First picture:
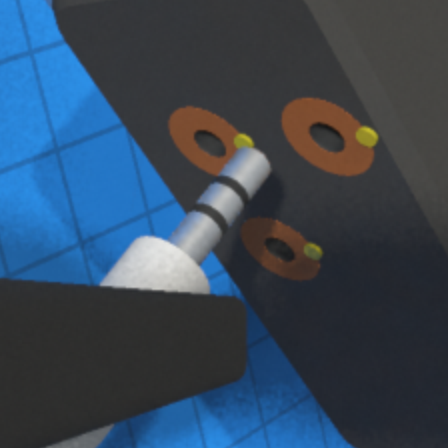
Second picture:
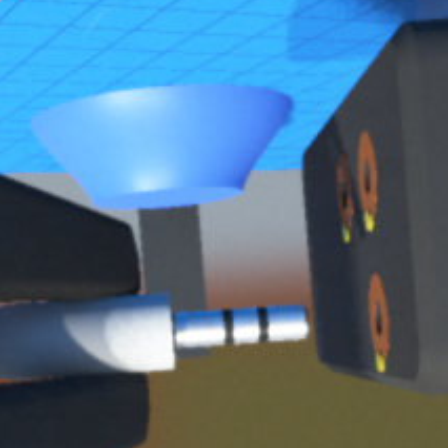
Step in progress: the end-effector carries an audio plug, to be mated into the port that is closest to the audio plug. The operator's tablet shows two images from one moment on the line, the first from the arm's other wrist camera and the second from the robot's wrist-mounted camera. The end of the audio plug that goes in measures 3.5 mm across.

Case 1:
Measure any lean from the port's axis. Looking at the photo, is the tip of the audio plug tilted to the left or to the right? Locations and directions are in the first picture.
To the right.
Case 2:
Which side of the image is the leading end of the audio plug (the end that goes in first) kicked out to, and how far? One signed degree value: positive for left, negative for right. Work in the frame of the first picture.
-2°
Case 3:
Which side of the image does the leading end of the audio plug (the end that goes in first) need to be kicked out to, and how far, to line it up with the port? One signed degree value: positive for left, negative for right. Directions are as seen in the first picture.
2°
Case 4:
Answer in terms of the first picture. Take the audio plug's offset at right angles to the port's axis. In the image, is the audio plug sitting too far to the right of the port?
No
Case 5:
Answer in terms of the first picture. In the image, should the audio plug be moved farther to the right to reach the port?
Yes
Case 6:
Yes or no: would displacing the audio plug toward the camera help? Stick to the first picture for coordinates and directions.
No
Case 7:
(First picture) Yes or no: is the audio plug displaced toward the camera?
Yes
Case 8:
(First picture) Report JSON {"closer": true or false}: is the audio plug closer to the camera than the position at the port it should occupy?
{"closer": true}
